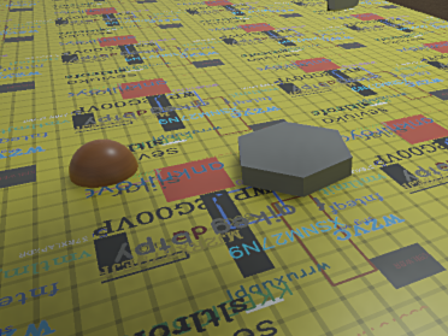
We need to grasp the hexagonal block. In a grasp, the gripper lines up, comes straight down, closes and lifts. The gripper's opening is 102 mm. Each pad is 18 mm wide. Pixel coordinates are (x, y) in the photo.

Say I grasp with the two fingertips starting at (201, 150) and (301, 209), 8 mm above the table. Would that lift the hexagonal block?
No
